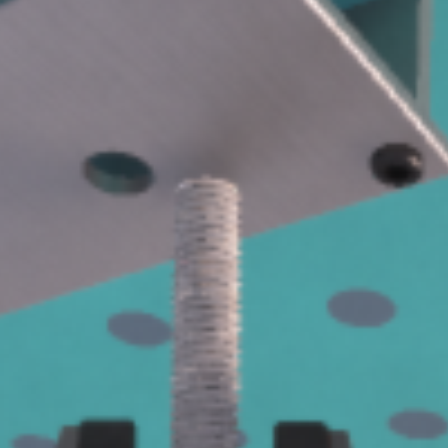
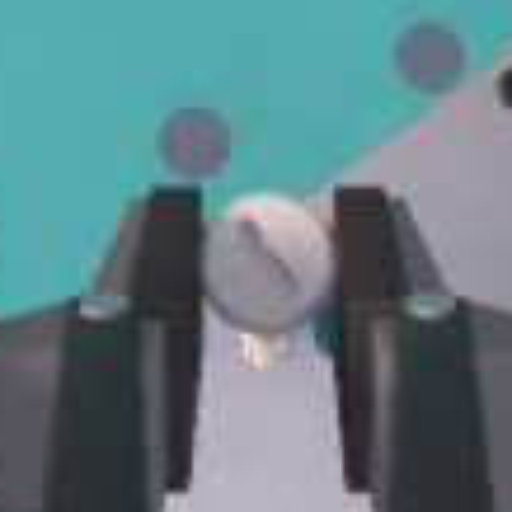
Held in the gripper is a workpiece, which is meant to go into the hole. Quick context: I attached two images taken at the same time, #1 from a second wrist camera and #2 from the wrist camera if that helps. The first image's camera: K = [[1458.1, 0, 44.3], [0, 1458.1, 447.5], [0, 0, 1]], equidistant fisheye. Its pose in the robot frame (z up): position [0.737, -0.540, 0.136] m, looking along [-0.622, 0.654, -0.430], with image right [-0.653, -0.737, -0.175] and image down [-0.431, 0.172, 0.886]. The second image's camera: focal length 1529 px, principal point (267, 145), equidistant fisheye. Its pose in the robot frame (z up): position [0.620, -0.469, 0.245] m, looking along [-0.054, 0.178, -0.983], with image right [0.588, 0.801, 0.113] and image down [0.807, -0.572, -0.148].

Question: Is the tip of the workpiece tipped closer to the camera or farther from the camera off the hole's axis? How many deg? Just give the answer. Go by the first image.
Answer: Closer, 9 deg
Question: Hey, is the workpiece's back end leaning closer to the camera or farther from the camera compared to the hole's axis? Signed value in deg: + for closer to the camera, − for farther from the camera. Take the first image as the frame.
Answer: -9
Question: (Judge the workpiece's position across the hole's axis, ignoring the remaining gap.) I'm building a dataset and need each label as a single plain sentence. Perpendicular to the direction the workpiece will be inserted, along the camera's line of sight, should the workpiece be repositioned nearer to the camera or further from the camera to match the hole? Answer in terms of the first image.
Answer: It should be repositioned further from the camera.
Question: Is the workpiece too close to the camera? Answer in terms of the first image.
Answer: Yes.
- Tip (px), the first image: (206, 191)
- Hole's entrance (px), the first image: (118, 173)
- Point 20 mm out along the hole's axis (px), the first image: (92, 310)
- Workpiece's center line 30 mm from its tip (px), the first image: (204, 430)
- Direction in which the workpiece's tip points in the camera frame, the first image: [0.05, -0.96, 0.29]
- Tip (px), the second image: (267, 340)
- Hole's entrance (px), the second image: (343, 330)
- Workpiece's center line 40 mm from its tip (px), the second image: (267, 274)
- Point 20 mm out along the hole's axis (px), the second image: (369, 325)
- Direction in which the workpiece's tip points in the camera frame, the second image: [0.00, 0.31, 0.95]
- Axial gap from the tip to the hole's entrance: 2.5 mm
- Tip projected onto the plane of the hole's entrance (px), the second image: (265, 340)
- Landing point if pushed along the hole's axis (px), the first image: (209, 175)
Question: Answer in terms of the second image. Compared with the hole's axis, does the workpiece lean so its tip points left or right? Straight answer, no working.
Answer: Right
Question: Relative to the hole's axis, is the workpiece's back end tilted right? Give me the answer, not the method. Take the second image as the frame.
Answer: No
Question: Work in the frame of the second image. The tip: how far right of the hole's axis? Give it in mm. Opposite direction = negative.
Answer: -11.2
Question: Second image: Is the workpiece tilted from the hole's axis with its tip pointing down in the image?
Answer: Yes
